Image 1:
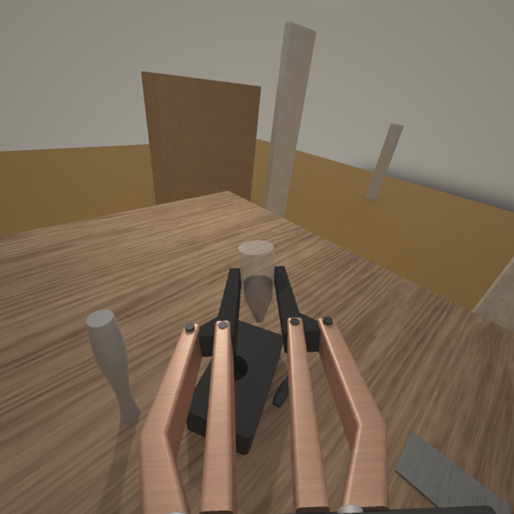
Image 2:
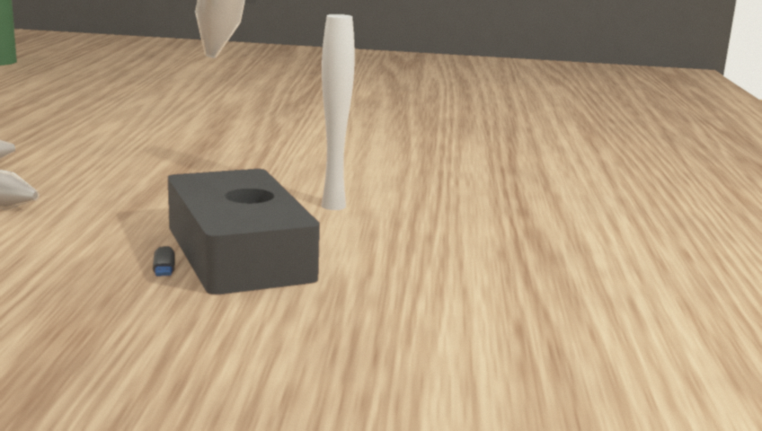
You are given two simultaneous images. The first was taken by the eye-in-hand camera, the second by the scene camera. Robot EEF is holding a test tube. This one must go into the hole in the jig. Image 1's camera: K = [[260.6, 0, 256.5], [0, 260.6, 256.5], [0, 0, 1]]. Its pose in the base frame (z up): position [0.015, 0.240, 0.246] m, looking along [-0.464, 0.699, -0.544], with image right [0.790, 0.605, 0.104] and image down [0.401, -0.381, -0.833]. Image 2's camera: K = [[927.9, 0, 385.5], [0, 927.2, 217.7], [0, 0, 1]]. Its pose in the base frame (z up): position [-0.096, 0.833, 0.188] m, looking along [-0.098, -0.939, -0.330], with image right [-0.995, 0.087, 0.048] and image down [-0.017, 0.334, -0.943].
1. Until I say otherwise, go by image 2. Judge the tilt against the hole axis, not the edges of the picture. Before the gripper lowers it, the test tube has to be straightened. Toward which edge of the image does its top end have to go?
Left
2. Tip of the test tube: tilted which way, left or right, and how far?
11° to the left
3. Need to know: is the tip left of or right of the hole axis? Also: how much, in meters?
left, 0.020 m
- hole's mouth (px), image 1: (233,367)
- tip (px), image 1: (259,321)
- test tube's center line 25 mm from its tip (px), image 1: (258,292)
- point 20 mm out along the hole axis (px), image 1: (234,353)
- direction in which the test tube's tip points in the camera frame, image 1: [0.05, 0.90, 0.43]
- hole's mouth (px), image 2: (249,195)
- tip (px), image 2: (210,56)
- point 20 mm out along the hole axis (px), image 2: (249,159)
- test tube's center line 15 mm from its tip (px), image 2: (216,27)
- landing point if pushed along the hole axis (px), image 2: (212,195)
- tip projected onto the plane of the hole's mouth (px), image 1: (250,380)
